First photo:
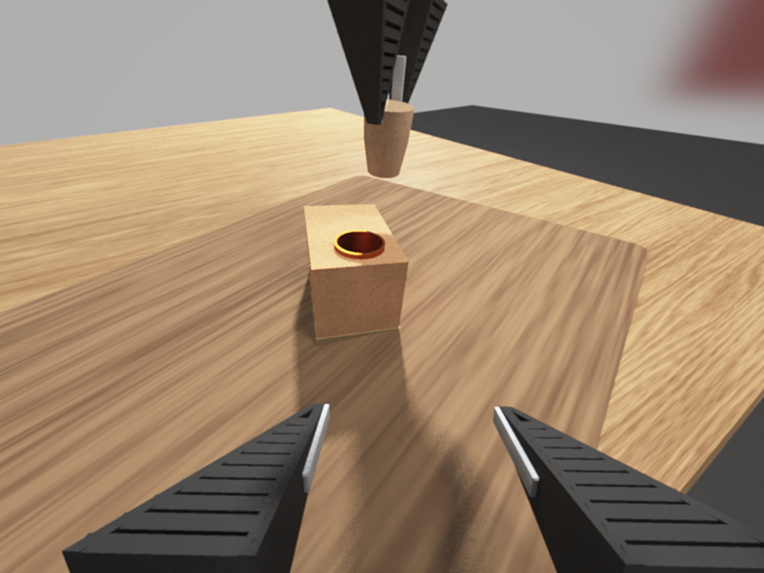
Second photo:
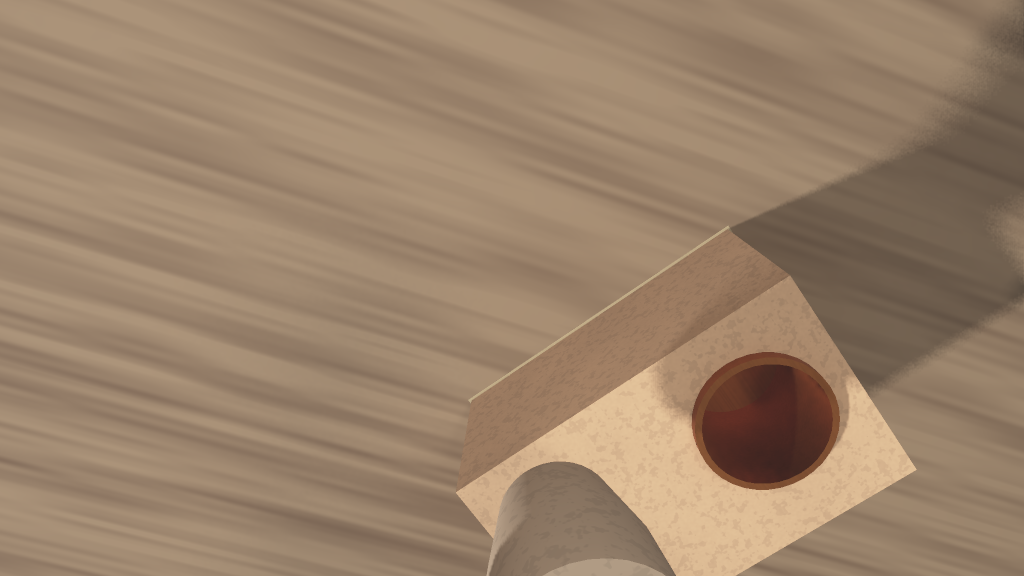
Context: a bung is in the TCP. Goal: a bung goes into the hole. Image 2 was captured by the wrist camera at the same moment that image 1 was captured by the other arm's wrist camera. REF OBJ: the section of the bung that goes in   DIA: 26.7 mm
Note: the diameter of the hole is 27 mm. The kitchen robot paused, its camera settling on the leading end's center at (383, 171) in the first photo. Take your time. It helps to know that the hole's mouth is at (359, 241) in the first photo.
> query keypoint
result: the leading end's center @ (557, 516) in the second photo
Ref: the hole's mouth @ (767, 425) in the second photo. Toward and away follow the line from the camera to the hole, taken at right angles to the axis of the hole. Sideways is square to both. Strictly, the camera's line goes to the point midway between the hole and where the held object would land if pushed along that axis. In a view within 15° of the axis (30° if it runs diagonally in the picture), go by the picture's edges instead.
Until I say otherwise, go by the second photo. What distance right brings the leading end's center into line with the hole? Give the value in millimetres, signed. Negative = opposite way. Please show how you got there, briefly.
Leading end at (557, 516), hole at (767, 425)
Gap along the axis ≈ 28.3 mm
Pushed straight in, it lands at (552, 443)
Its miss has a component of 207.8 px left
Scale that way ≈ 4.82 px/mm
Offset = 207.8 / 4.82 = 43.1 mm
Answer: 43.1
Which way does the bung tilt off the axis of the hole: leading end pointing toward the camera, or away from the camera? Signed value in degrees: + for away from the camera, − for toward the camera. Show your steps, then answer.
Leading end at (557, 516)
10 mm back along its center line: (565, 546)
If it were straight, that would be at (559, 549)
The difference has a component of 0.5 px toward the camera
At about 5.51 px/mm, that's 0.5 / 5.51 = 0.1 mm
Its back end leans asin(0.1 / 10) = 1° that way, so its leading end points away from the camera
Answer: 1
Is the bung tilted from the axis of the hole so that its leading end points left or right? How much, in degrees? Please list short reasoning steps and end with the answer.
Leading end at (557, 516)
10 mm back along its center line: (565, 546)
If it were straight, that would be at (559, 549)
The difference has a component of 6.7 px right
At about 6.08 px/mm, that's 6.7 / 6.08 = 1.1 mm
Its back end leans asin(1.1 / 10) = 6° that way, so its leading end points left
Answer: left, 6°
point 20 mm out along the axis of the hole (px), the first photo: (360, 208)
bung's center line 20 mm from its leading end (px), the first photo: (386, 138)
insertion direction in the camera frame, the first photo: [-0.07, 0.80, 0.60]
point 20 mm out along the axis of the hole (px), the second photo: (799, 471)
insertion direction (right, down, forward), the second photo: [0.02, -0.26, 0.97]
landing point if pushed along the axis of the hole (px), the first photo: (380, 213)
